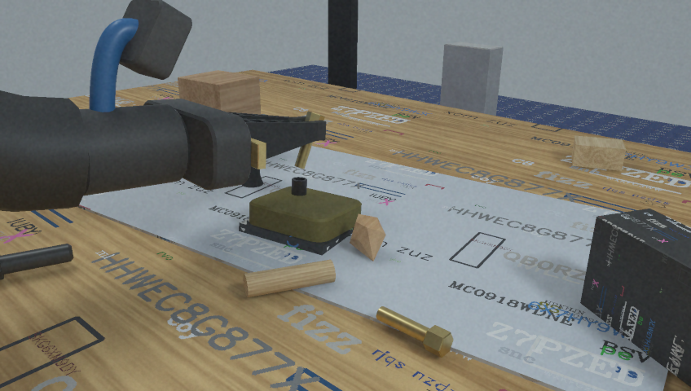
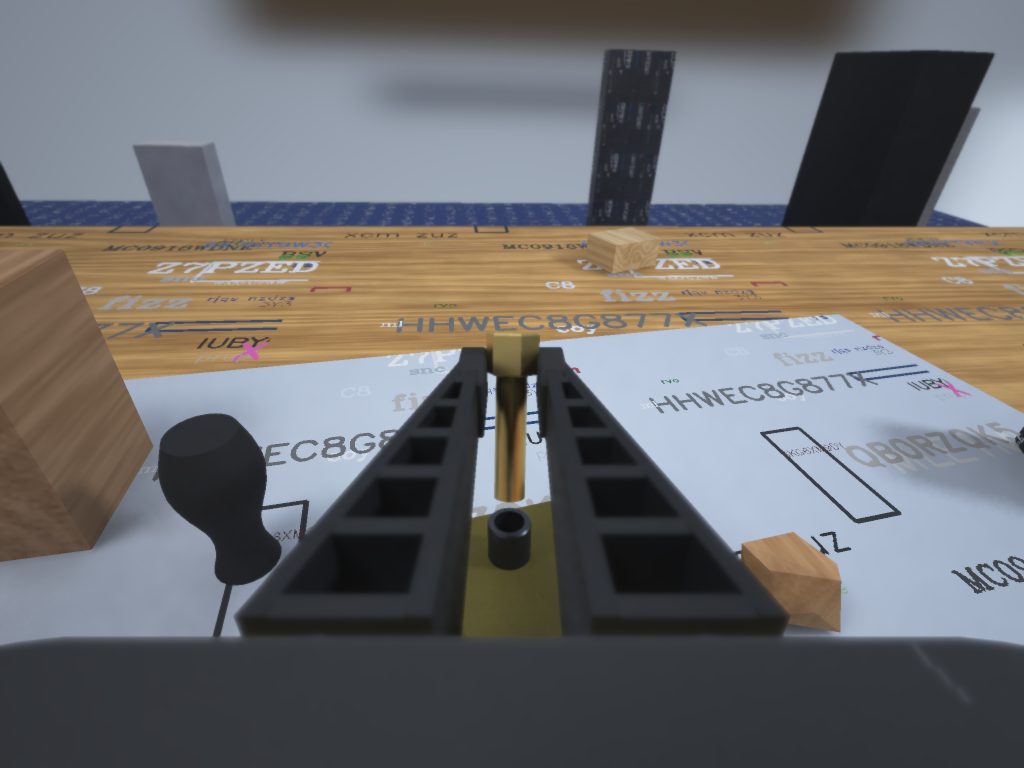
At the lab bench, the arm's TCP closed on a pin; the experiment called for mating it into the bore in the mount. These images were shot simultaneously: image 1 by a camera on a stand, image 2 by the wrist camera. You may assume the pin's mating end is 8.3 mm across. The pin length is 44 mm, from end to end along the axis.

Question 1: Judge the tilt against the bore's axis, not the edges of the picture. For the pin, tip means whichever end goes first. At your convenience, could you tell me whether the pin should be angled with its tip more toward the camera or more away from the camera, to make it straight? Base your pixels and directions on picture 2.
Away
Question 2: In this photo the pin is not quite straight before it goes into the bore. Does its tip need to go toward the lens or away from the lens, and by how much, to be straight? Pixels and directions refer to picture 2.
Away from the lens, 19°
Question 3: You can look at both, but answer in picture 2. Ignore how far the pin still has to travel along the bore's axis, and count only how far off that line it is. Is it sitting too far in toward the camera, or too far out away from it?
Too far in toward the camera
